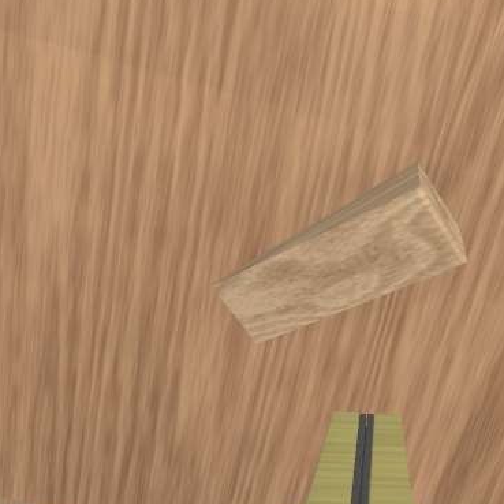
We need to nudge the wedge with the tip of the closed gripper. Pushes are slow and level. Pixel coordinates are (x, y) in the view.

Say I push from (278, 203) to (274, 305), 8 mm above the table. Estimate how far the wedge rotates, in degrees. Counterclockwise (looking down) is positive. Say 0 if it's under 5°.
25
